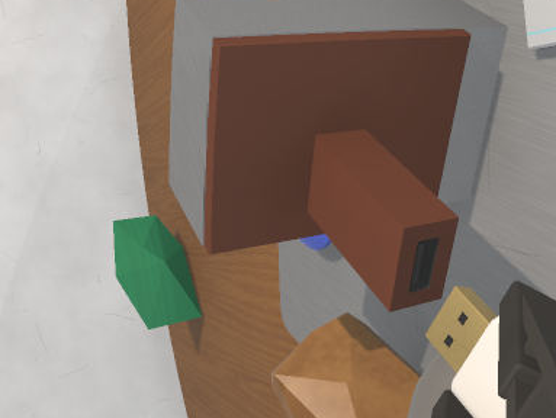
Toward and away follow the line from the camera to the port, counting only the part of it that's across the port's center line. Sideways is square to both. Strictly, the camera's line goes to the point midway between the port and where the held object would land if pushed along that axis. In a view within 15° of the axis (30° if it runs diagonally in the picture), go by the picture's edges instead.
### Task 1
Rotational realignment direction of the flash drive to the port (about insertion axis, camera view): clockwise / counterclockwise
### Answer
counterclockwise

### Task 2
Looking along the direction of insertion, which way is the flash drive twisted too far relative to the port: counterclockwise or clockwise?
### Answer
clockwise

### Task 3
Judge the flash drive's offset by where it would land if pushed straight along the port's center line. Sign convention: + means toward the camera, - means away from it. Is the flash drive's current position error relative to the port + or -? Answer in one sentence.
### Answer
The error is -.

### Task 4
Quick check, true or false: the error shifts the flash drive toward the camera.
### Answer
False

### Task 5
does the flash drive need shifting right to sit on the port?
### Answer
yes

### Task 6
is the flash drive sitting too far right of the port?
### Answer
no

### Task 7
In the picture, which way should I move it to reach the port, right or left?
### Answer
right

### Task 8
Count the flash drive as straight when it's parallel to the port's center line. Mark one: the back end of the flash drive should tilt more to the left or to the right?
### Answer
right

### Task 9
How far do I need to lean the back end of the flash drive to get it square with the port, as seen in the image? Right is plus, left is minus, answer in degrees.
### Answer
2°
